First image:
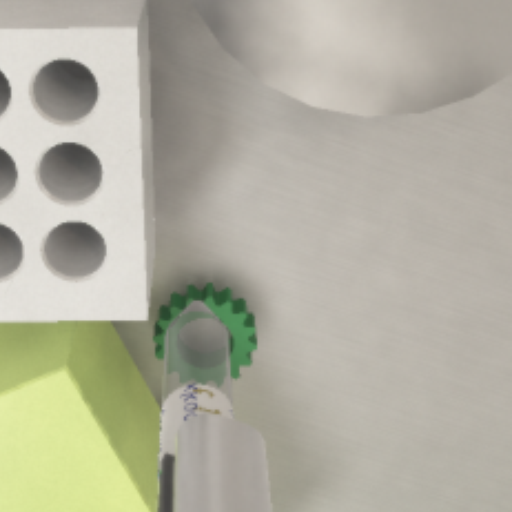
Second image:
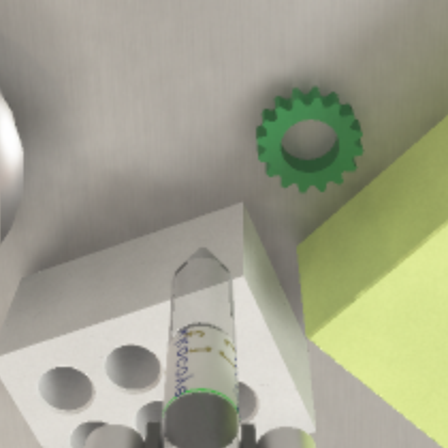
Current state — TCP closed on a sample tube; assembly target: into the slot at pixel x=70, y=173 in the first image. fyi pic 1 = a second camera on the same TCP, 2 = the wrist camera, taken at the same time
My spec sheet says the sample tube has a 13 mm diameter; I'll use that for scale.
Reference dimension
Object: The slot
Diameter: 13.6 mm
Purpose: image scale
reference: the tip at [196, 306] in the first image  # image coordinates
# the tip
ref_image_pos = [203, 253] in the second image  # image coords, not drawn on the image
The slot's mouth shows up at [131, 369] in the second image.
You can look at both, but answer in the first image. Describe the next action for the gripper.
Swing the sample tube's back end 2 degrees closer to the camera, pivoting on its tip. Move the sample tube 32 mm left and 25 mm closer to the camera. Then slide it straight in.
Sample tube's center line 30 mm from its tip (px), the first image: [197, 397]
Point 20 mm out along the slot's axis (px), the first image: [55, 214]
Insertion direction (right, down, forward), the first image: [0.01, -0.28, 0.96]
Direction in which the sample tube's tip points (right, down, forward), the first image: [0.00, -0.32, 0.95]
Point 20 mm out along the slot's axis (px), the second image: [121, 432]
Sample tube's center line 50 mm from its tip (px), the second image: [201, 415]
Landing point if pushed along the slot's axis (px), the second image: [203, 244]
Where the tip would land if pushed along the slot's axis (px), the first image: [197, 298]
